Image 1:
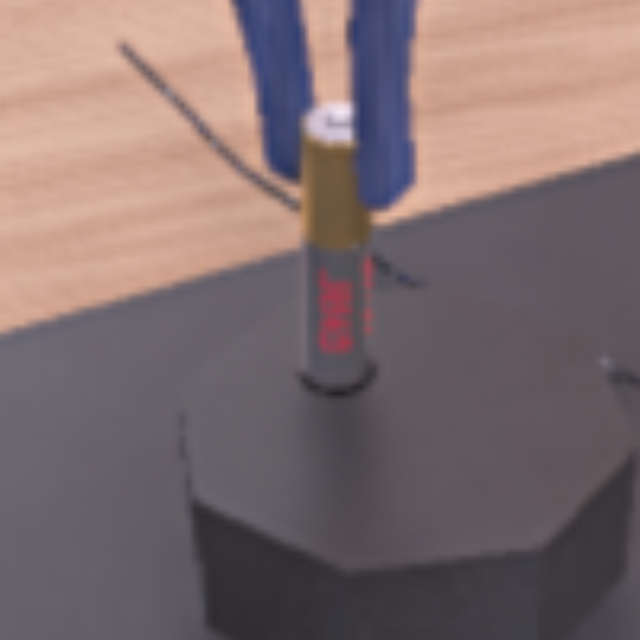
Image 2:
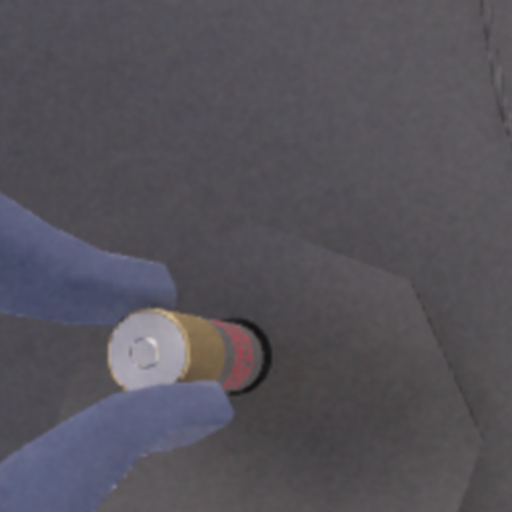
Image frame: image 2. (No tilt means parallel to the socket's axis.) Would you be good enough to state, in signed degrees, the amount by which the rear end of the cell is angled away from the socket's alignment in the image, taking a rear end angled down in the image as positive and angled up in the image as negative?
+2°
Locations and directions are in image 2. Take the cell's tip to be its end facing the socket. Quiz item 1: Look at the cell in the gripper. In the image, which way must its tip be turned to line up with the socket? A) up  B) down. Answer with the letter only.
B
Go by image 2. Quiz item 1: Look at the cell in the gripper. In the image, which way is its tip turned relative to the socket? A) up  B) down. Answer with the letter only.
A
